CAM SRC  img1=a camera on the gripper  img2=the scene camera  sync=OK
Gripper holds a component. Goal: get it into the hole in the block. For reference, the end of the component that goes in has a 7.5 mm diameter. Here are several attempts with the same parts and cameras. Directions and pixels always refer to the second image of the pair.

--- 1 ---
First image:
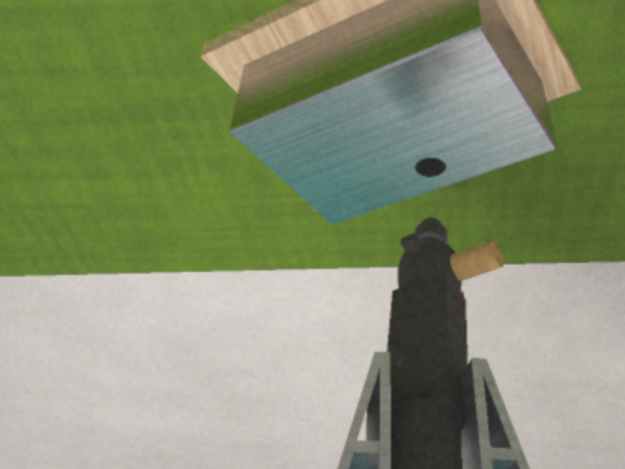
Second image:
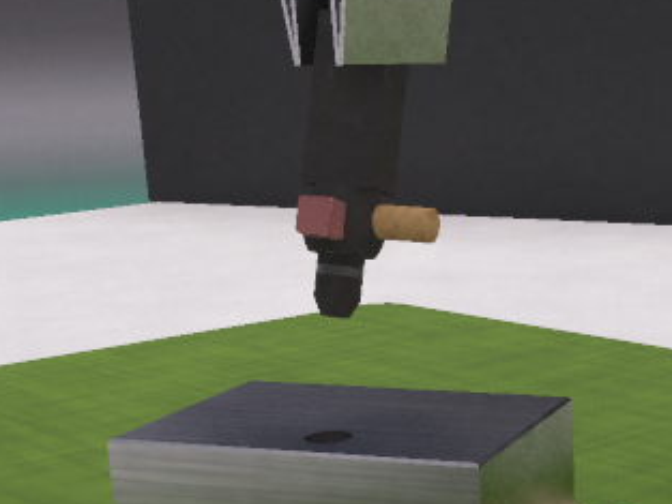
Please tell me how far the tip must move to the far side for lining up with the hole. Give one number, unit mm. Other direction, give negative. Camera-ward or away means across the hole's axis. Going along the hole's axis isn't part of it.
-2.5
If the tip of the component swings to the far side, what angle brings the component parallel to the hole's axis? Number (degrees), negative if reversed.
11.5
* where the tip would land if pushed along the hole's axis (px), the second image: (343,432)

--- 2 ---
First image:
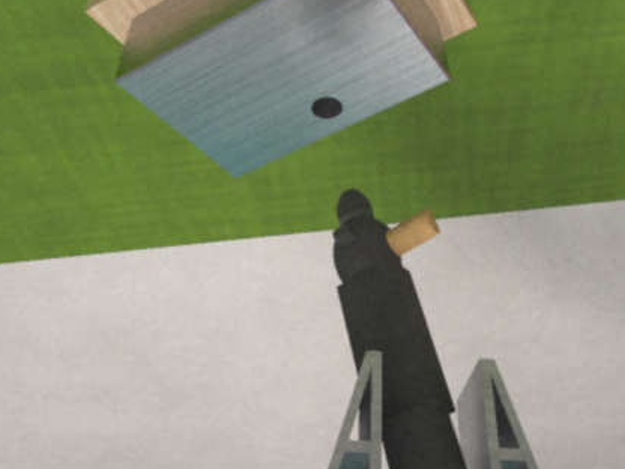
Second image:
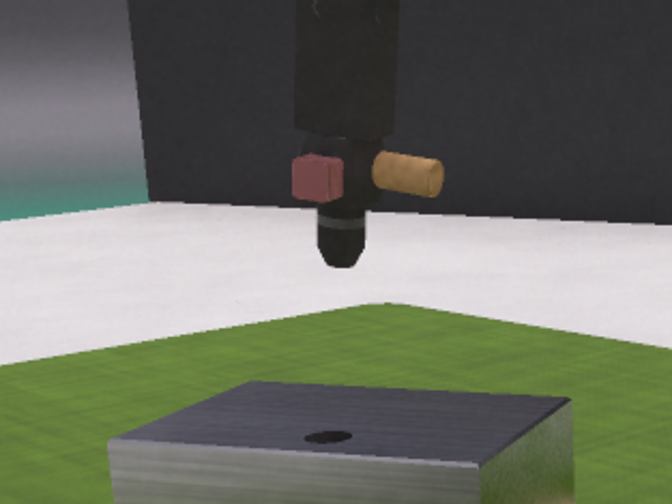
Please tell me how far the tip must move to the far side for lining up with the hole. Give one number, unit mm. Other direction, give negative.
2.7
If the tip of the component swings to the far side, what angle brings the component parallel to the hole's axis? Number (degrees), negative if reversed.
-8.5
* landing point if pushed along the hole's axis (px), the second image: (353,439)

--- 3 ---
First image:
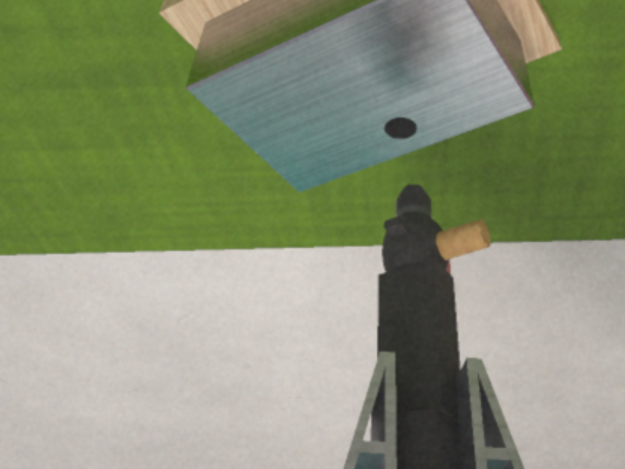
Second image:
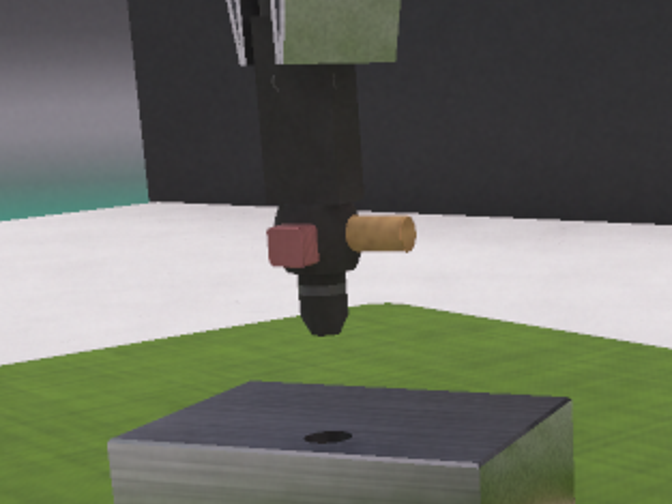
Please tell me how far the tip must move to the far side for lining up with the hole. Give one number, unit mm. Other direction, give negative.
2.4
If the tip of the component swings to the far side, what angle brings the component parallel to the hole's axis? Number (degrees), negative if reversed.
0.0
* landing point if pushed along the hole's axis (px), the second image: (334,440)

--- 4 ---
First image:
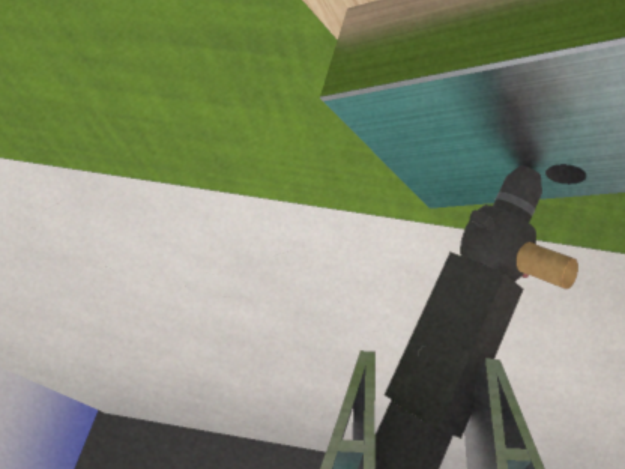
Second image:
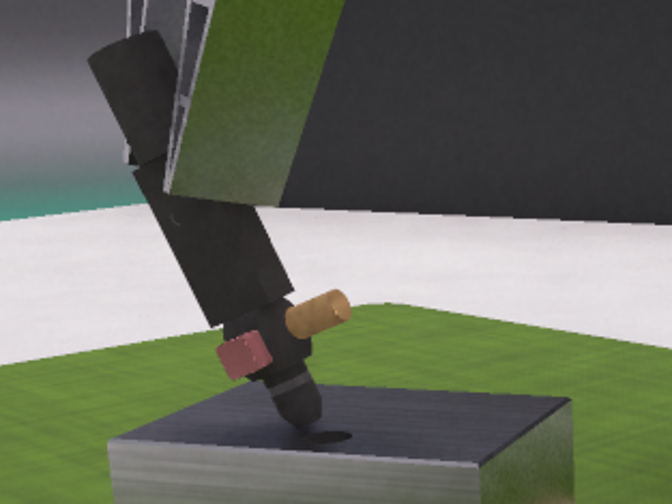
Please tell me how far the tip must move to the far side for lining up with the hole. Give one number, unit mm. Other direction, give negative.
-6.4
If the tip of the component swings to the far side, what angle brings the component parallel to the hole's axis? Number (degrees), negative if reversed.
7.2
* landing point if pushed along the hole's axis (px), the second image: (309,428)

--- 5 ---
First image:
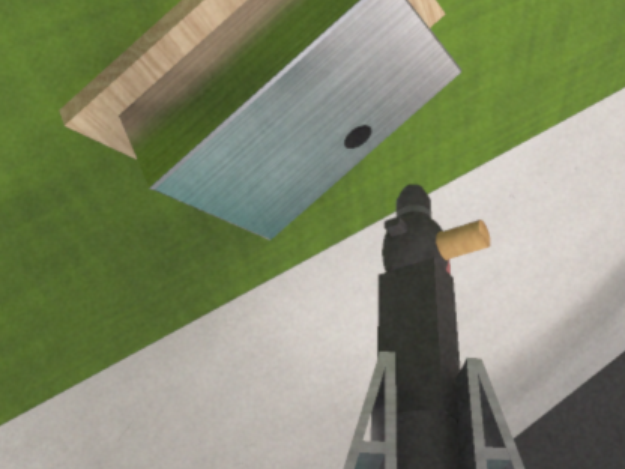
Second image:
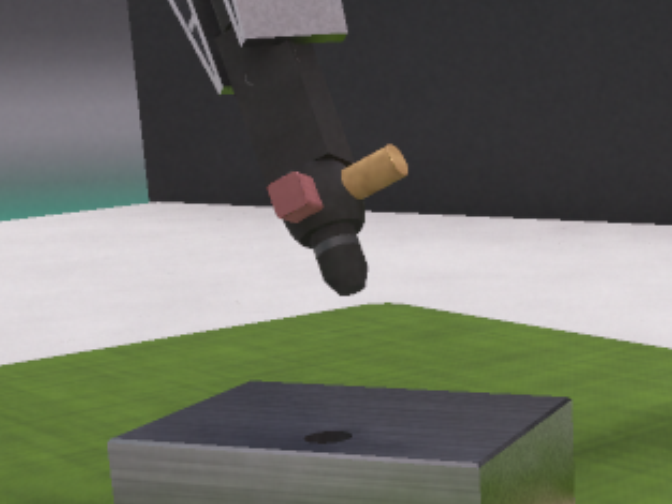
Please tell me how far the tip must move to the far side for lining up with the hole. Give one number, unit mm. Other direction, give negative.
-2.5
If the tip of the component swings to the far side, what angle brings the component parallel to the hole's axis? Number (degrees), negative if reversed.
27.9
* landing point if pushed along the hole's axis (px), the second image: (362,430)

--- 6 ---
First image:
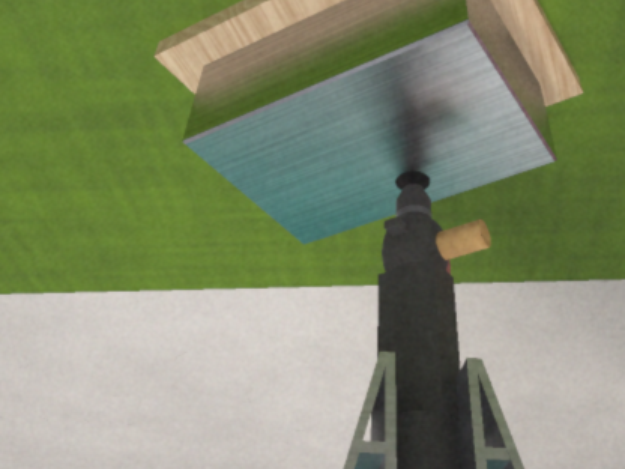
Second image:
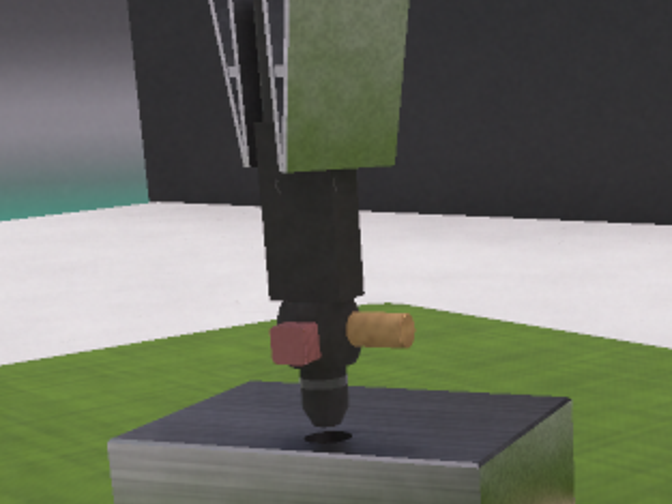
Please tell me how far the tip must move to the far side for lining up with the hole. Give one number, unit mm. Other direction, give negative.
0.0
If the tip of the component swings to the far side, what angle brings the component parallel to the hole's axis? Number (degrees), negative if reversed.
0.0
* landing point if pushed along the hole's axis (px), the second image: (328,437)
